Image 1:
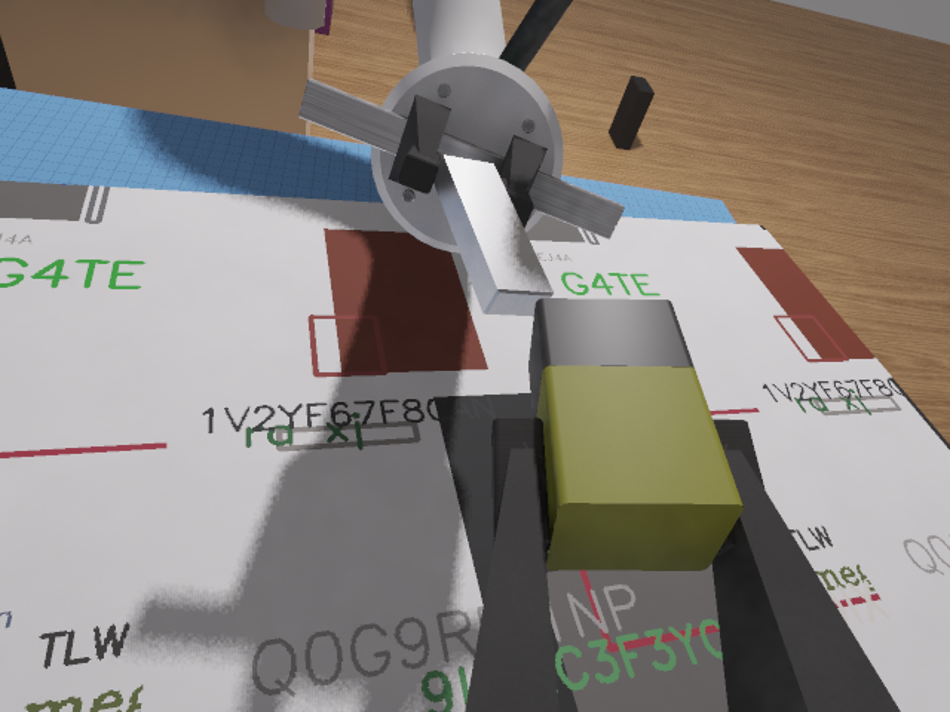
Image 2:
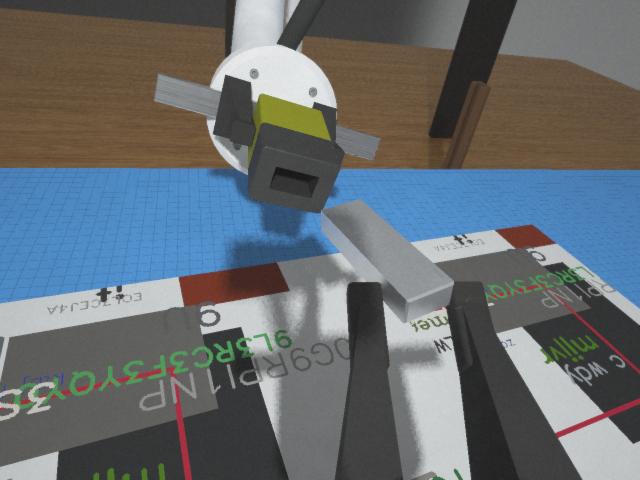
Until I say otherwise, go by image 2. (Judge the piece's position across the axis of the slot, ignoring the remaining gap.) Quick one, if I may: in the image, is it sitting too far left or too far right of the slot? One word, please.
right
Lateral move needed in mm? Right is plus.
-15 mm
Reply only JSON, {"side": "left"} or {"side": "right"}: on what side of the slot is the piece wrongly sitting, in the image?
{"side": "right"}
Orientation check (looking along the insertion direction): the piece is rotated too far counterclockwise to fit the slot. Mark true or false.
True
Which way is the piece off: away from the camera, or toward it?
away
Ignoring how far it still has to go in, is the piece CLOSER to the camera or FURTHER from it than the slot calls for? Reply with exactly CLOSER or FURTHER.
FURTHER
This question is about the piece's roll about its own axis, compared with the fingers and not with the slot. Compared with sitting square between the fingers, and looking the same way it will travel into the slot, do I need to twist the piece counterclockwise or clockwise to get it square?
clockwise
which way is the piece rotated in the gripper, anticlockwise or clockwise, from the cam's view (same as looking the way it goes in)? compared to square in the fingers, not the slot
anticlockwise
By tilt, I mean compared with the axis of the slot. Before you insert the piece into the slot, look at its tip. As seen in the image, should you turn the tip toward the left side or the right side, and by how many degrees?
The right side, 19 degrees
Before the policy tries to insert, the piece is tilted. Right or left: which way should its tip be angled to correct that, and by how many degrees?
Right, 19 degrees
